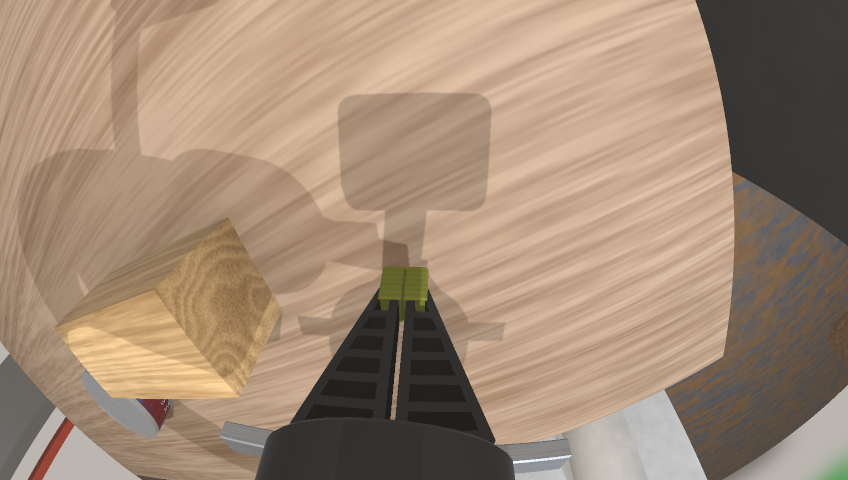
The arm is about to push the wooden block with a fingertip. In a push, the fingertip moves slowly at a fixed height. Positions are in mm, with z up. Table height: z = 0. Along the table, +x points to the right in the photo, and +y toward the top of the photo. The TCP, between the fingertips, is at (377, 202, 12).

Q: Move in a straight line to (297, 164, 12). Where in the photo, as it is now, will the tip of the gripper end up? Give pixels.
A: (256, 331)

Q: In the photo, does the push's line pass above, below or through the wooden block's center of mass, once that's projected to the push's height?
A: Below it

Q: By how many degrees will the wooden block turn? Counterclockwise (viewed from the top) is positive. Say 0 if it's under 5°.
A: -15

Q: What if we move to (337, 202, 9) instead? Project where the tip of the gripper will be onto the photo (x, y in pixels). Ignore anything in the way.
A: (316, 272)

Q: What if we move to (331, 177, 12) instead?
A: (312, 317)
